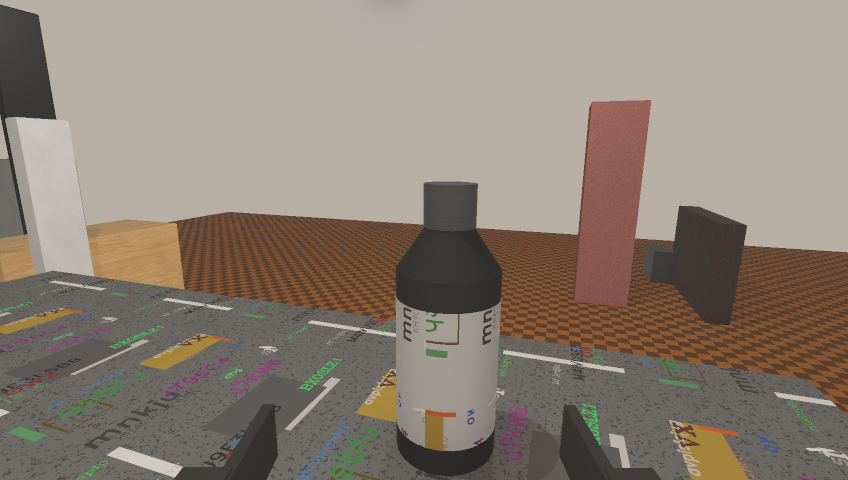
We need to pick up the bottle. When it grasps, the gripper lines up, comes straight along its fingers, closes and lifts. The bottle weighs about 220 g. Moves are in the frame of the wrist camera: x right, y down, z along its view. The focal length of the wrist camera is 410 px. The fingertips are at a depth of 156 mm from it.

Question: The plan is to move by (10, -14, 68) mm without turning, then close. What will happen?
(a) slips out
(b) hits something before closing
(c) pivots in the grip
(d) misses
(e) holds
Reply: e

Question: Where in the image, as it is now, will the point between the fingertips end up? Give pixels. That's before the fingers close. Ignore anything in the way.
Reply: (438, 346)
